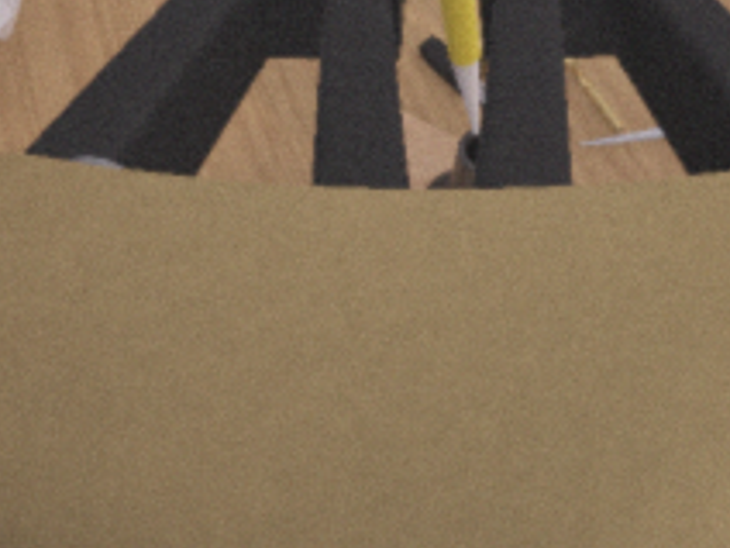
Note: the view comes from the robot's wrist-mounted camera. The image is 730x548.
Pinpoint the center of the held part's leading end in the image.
[476, 132]

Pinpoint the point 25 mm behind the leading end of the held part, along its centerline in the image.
[470, 93]

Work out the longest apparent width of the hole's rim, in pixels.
36

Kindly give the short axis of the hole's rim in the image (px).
33

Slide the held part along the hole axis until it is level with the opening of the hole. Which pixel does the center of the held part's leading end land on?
[475, 135]

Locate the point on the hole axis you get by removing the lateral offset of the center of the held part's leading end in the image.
[483, 147]

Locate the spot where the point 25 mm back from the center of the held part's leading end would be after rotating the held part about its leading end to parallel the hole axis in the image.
[486, 95]

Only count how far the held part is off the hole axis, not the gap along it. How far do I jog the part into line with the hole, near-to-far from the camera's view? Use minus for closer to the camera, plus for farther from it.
-3 mm

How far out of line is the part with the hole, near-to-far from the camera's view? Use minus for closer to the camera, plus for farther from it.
+3 mm

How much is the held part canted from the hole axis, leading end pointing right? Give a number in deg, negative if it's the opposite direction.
9.0

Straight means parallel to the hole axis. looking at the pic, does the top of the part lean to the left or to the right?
left
